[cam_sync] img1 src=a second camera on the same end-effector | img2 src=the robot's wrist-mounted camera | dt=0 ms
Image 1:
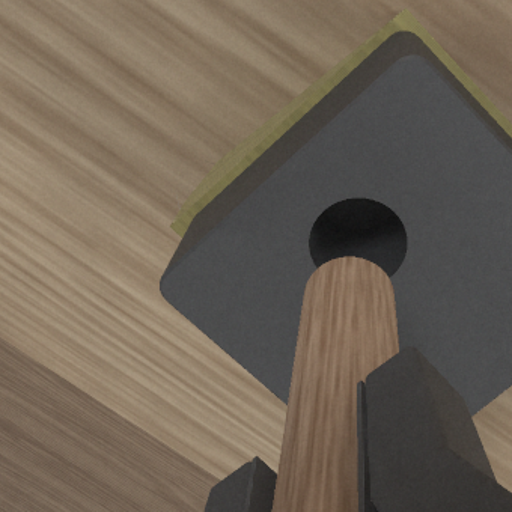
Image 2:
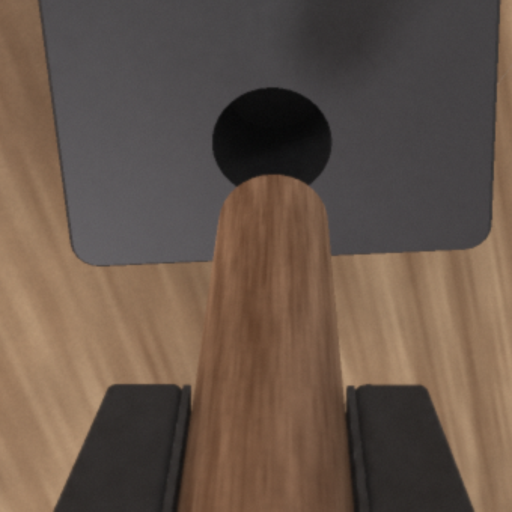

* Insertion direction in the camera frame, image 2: [-0.05, -0.32, 0.95]
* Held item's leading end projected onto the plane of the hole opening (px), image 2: (275, 152)

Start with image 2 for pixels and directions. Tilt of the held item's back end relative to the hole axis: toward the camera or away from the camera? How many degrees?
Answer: 0 degrees

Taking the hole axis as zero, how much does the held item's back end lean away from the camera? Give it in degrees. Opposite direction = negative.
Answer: 0

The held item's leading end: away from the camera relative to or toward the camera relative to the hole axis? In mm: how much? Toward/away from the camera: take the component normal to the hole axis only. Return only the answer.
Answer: Away, 2 mm

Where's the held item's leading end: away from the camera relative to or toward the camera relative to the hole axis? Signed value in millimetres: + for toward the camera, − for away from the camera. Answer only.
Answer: -2
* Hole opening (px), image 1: (358, 243)
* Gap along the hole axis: 25 mm
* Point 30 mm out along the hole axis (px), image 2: (269, 230)
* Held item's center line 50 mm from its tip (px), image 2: (266, 484)
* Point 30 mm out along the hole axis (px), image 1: (358, 317)
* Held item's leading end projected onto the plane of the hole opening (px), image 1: (350, 239)
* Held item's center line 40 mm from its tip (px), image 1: (344, 451)

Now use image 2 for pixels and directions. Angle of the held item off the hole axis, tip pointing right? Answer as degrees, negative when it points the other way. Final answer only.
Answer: 0
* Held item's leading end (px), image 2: (273, 223)
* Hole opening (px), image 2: (272, 143)
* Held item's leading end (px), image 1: (349, 298)
